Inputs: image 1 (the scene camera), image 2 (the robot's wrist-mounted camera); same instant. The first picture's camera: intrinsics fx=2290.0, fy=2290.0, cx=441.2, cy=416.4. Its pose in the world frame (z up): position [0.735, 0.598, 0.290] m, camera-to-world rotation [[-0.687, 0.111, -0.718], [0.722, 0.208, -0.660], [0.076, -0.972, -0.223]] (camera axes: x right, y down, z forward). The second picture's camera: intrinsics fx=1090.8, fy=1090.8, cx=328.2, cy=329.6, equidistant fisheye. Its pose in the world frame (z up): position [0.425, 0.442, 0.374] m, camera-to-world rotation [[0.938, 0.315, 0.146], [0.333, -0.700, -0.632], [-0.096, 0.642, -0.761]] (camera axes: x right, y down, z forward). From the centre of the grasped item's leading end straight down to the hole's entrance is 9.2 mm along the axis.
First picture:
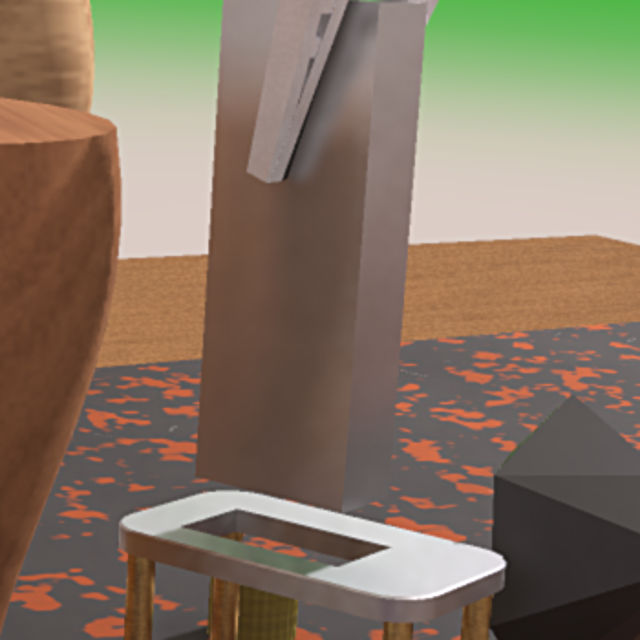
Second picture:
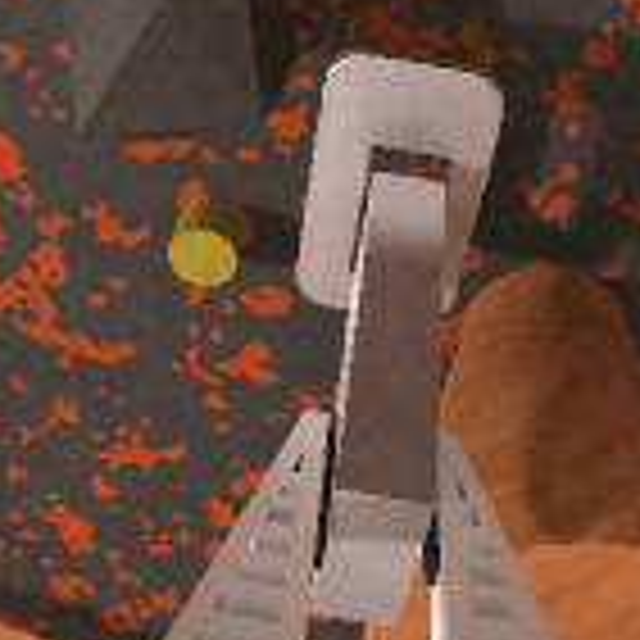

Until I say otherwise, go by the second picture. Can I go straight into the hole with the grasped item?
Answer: Yes. It's lined up and straight, so guide it straight in.

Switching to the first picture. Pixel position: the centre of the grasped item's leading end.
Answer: [291, 487]

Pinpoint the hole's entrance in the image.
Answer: [285, 536]

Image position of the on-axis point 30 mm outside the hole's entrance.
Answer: [296, 371]

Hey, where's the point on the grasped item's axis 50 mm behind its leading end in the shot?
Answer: [310, 205]

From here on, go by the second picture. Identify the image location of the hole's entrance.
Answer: [398, 217]

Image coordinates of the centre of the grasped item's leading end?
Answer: [396, 239]

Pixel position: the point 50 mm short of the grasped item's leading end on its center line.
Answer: [382, 402]

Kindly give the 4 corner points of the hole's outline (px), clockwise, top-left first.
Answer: [371, 144], [452, 158], [423, 283], [348, 271]

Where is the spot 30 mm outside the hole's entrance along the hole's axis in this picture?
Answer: [391, 302]

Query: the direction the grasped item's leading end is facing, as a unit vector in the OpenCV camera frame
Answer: [0.10, -0.64, 0.76]

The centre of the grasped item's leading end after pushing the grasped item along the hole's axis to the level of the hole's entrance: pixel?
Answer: [398, 214]

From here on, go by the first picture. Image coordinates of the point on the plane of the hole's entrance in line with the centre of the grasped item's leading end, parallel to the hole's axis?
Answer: [288, 537]

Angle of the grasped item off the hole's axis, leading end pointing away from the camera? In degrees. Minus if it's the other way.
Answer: 0.1
